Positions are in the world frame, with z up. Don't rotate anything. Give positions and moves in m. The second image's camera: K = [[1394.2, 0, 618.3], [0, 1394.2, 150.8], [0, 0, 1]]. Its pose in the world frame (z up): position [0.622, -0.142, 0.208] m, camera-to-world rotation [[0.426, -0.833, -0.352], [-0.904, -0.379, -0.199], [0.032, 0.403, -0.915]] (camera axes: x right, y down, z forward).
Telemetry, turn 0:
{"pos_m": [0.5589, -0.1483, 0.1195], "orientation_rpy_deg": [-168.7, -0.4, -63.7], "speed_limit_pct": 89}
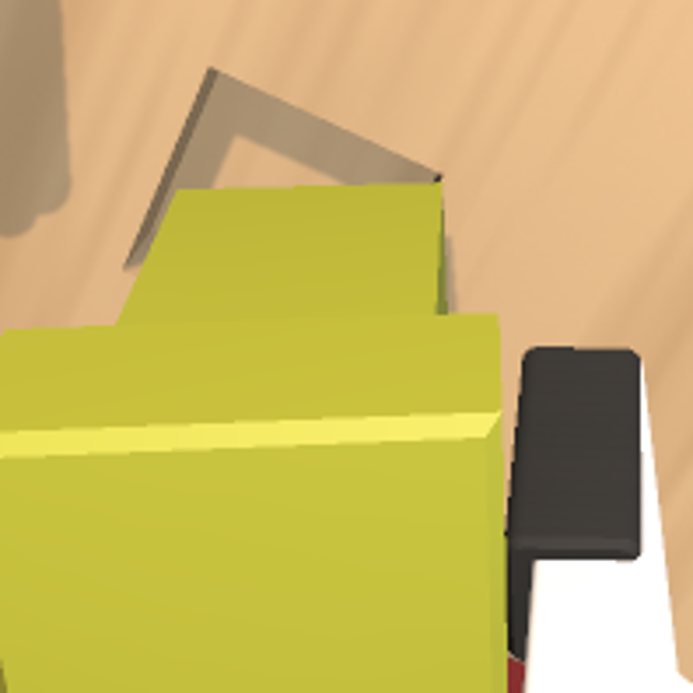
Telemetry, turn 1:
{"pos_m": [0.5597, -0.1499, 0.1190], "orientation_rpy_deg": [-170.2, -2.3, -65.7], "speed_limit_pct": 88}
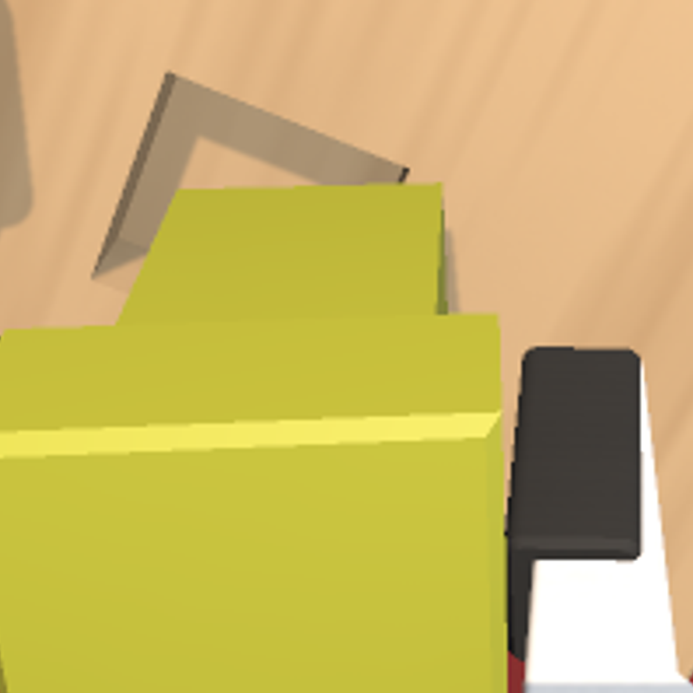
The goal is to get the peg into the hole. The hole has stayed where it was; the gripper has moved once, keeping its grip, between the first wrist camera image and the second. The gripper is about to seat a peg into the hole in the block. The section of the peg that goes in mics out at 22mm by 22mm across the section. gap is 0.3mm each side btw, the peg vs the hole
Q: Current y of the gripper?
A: -0.1499 m
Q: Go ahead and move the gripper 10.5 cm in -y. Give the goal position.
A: [0.5597, -0.2549, 0.1190]
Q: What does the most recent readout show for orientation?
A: [-170.2, -2.3, -65.7]
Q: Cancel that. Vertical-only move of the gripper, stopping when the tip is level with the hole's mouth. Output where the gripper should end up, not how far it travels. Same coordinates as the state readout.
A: [0.5597, -0.1499, 0.1117]
